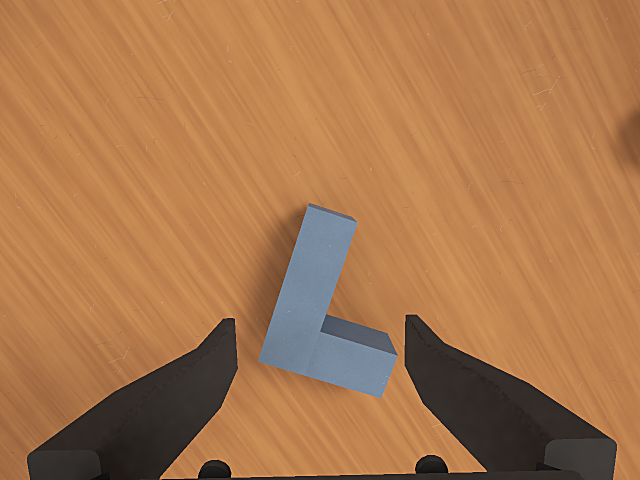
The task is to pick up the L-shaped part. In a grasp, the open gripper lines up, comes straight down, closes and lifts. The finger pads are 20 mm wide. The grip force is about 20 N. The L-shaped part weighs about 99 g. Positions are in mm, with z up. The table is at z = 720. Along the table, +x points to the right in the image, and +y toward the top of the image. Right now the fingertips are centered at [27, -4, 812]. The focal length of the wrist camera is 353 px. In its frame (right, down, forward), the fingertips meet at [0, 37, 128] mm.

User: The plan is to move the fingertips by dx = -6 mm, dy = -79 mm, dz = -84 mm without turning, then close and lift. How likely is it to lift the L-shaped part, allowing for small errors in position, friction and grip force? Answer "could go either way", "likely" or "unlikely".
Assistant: unlikely

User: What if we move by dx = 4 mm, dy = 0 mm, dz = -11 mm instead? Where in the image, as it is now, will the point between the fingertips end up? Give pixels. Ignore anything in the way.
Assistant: [330, 330]

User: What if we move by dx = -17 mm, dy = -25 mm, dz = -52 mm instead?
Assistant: [287, 342]

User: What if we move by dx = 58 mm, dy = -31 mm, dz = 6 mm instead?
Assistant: [482, 429]

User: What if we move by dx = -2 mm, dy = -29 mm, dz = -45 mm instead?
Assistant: [316, 355]
